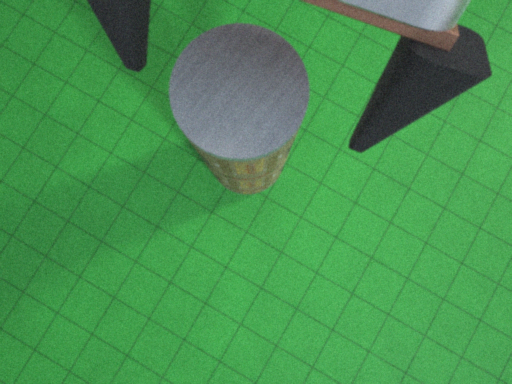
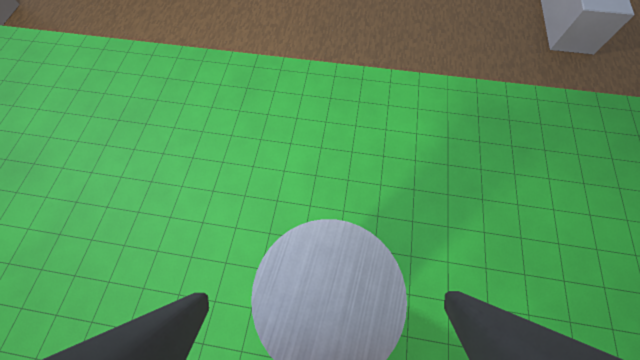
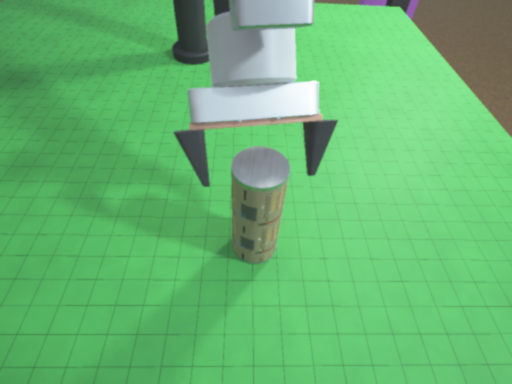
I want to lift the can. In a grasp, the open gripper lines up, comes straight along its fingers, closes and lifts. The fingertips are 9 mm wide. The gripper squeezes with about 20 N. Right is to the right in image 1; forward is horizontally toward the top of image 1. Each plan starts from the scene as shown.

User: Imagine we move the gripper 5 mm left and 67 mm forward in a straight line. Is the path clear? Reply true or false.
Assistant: true

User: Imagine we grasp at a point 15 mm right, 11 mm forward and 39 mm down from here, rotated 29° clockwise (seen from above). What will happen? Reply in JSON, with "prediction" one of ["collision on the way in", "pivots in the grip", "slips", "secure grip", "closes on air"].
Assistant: {"prediction": "slips"}

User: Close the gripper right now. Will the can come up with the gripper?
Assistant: Yes

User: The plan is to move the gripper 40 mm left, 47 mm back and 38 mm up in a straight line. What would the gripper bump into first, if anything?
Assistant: Nothing

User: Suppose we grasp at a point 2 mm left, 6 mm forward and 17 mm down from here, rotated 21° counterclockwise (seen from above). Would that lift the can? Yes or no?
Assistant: Yes

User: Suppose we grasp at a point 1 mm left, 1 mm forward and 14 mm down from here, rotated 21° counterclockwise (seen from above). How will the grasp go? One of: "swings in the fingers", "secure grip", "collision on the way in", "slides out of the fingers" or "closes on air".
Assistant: secure grip

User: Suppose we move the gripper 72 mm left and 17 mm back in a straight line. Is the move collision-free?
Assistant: No.

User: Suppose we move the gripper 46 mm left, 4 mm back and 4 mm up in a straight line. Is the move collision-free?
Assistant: No.
